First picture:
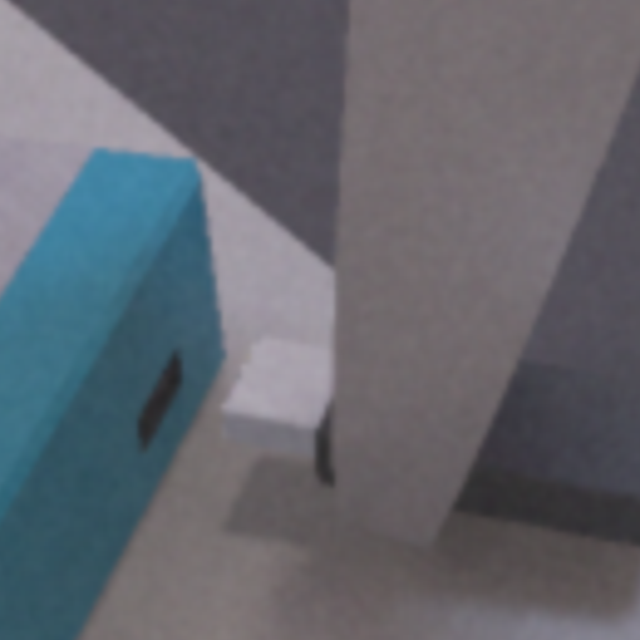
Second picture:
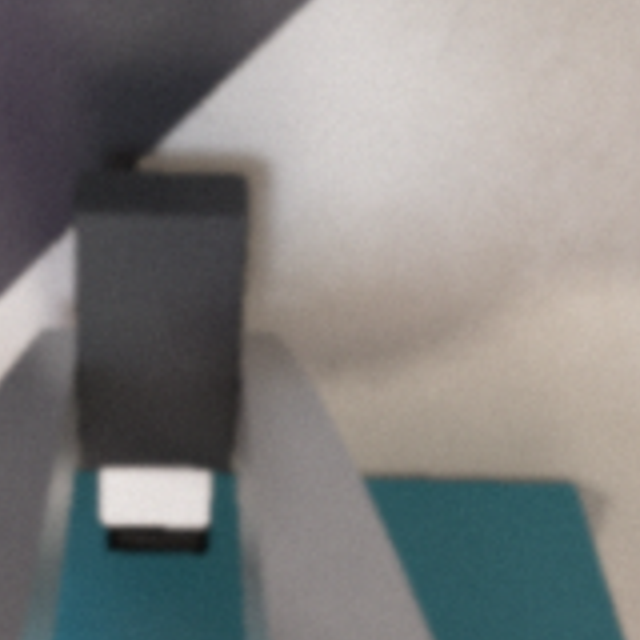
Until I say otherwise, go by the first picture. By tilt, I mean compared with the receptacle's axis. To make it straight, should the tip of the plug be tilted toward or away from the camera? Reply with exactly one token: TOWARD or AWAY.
AWAY

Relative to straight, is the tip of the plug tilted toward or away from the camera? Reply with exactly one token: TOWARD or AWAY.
TOWARD

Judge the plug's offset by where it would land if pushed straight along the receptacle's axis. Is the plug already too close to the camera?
Yes

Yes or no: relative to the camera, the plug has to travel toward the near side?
No

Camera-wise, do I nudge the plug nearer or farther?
farther

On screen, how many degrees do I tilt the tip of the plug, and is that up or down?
2°, down

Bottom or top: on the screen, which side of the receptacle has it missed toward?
top

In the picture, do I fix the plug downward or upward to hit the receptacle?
Fix it downward in the picture.
